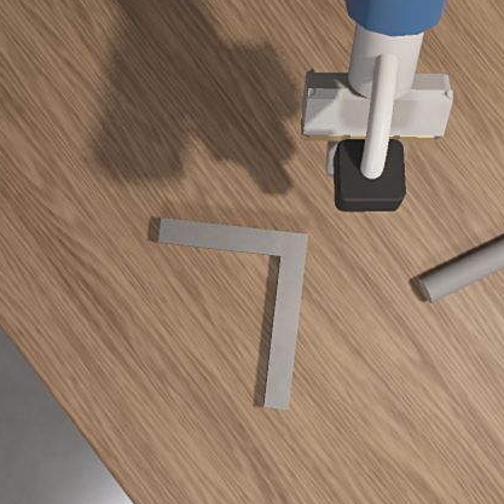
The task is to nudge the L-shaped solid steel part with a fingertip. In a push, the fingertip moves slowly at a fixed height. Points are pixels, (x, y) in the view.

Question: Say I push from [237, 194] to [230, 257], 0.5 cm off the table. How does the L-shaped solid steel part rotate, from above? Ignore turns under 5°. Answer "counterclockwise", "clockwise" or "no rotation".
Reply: counterclockwise

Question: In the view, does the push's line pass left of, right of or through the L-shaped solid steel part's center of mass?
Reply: Left of it

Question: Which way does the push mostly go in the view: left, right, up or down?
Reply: down
